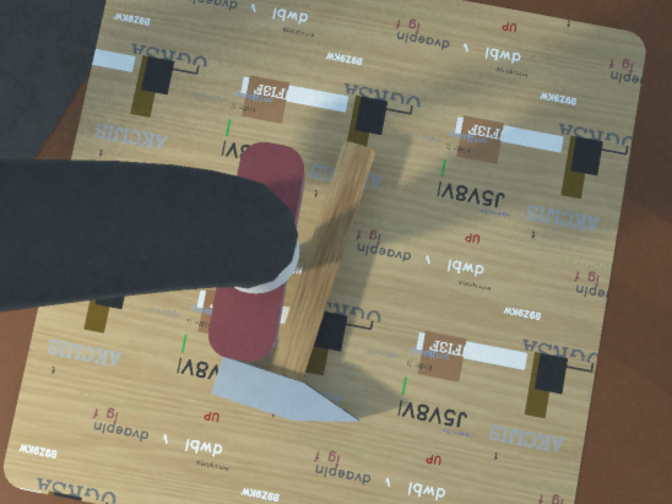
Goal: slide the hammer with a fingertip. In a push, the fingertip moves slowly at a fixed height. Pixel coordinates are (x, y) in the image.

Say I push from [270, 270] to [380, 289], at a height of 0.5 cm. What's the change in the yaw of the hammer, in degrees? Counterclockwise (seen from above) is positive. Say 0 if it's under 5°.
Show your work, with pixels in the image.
In the image, it goes mostly right.
The center of mass is at [279, 379].
The push's line passes above the center of mass.
Pushing right, above the center of mass, turns it clockwise.
Answer: -37
